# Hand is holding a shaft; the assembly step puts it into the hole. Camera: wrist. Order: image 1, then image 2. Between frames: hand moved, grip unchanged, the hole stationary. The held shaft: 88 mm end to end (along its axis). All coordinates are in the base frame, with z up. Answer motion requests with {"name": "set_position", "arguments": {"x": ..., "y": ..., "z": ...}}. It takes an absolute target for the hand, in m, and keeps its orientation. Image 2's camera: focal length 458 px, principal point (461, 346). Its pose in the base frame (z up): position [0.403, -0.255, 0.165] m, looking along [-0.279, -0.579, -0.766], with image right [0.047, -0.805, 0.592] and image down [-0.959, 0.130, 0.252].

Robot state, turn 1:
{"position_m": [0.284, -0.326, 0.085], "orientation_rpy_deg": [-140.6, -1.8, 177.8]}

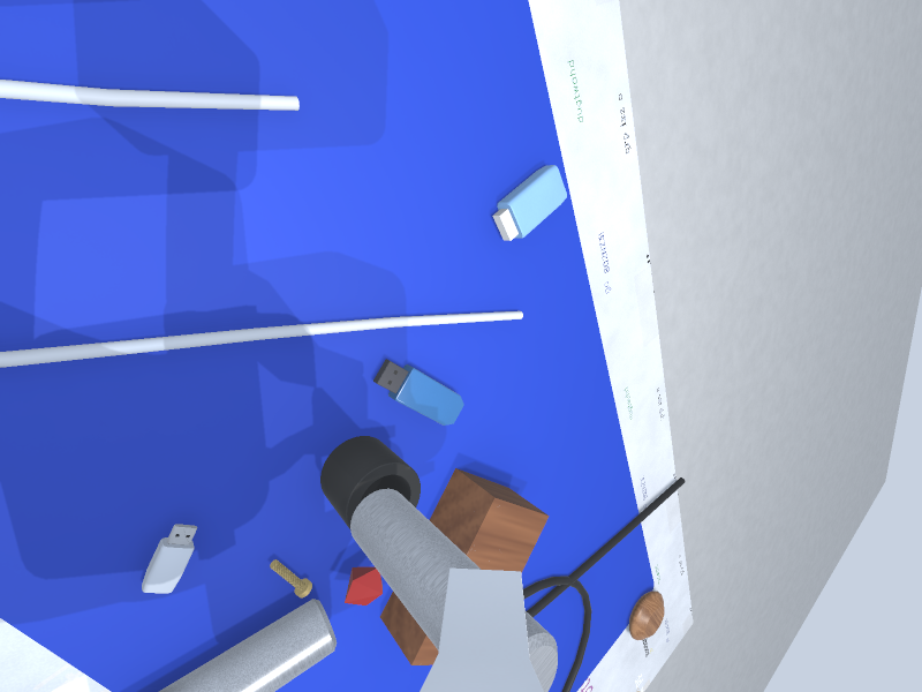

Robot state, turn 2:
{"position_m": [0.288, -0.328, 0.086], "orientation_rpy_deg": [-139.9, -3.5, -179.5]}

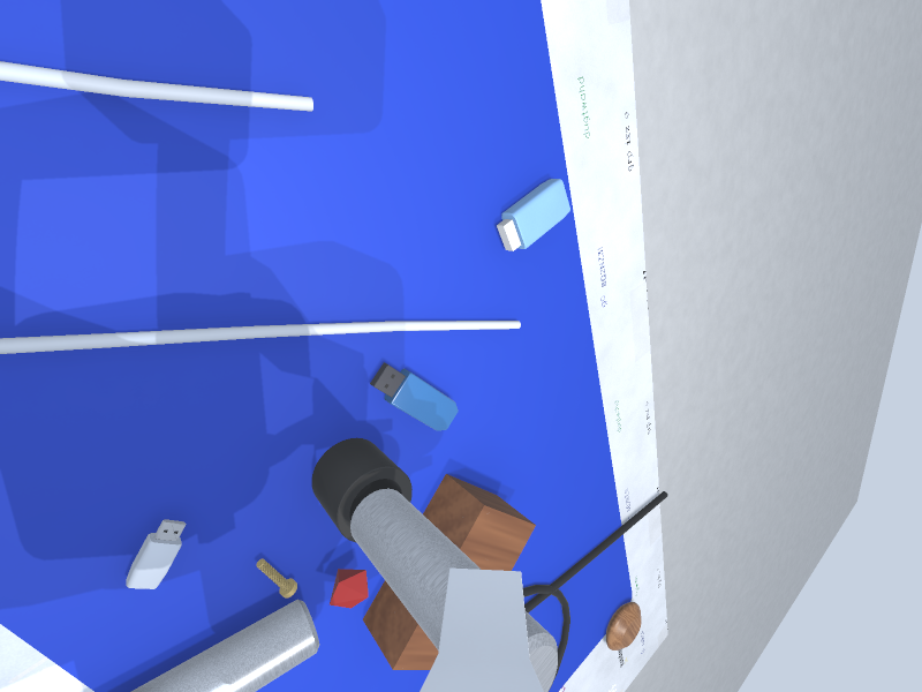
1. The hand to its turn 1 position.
{"name": "set_position", "arguments": {"x": 0.284, "y": -0.326, "z": 0.085}}
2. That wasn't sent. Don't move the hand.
{"name": "set_position", "arguments": {"x": 0.288, "y": -0.328, "z": 0.086}}
